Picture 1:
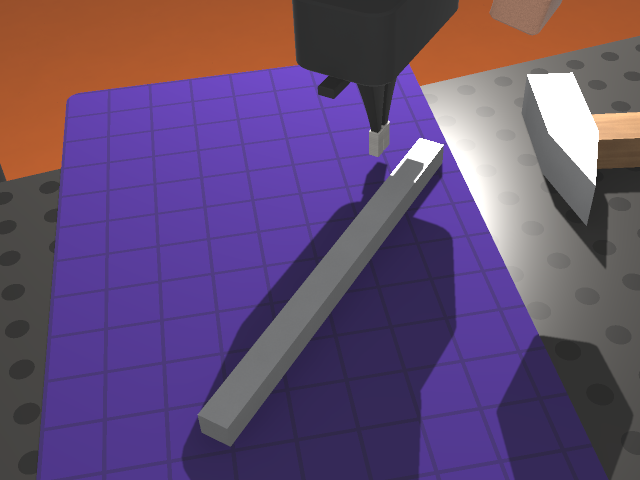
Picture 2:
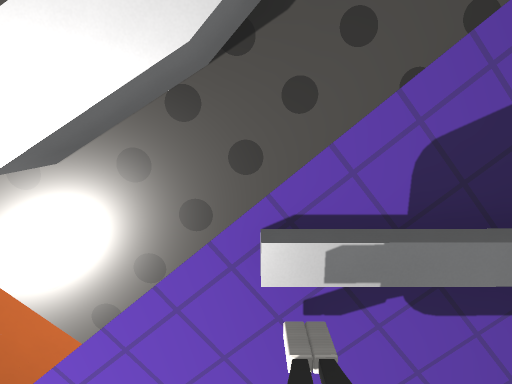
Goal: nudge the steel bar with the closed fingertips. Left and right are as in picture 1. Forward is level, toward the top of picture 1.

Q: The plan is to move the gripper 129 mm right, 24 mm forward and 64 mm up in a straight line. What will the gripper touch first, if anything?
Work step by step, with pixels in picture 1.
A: Path of the gripper's tip: (379, 149) to (591, 33)
Height above the table: 9 mm to 73 mm
Nothing is in the way.
Answer: Nothing
